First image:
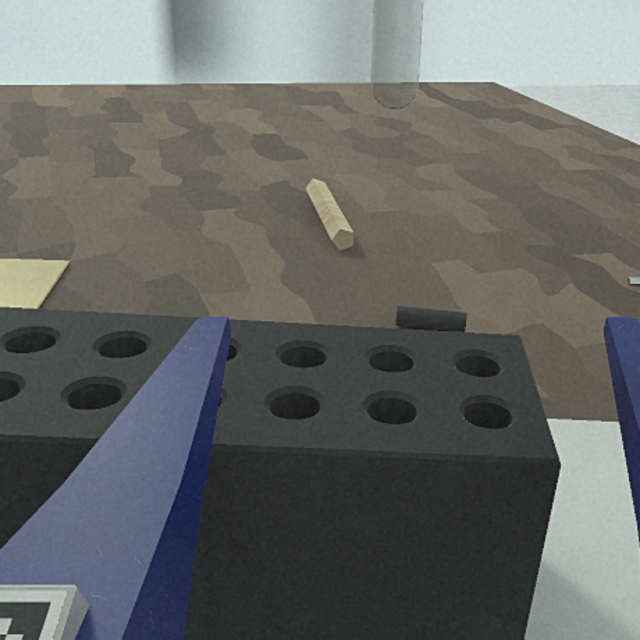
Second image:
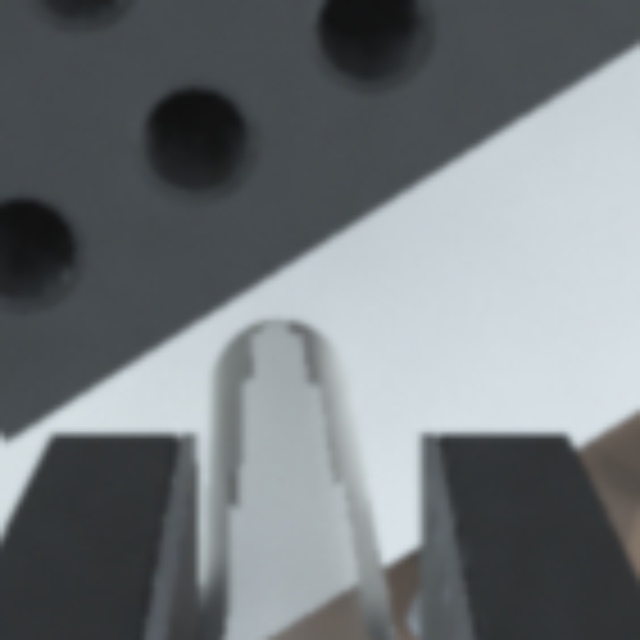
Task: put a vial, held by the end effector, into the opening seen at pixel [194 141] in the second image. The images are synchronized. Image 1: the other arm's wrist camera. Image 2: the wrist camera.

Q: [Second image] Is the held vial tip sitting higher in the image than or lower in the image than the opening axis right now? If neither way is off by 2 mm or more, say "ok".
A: Lower

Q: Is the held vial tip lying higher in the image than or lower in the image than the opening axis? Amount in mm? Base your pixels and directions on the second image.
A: Lower, 7 mm

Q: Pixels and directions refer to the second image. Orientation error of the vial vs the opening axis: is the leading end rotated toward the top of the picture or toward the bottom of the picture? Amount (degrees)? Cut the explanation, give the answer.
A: Down, 1°

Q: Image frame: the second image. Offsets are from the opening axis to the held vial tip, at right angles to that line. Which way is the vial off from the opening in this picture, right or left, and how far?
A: Right, 8 mm

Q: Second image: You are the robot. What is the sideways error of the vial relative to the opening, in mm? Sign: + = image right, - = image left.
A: +8 mm

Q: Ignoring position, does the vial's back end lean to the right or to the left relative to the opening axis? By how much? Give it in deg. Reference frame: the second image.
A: Right, 1°
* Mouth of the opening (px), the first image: [391, 358]
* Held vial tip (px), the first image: [393, 108]
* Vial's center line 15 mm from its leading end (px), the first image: [397, 33]
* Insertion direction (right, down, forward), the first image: [-0.08, 0.87, 0.49]
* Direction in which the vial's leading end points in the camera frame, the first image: [-0.06, 0.87, 0.48]
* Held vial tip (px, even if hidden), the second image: [278, 369]
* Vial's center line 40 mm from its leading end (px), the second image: [291, 569]
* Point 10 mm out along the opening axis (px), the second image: [190, 160]
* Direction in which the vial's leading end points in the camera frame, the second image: [-0.02, -0.12, 0.99]
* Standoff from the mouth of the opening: 55 mm
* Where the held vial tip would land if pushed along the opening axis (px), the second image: [279, 210]
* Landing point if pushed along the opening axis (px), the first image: [378, 336]

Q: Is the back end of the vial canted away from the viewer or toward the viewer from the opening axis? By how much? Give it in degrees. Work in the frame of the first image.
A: 0°

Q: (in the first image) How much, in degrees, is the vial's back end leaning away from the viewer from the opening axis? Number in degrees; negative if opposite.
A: 0

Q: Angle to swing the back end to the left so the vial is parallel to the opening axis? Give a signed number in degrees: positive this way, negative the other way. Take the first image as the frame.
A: -1
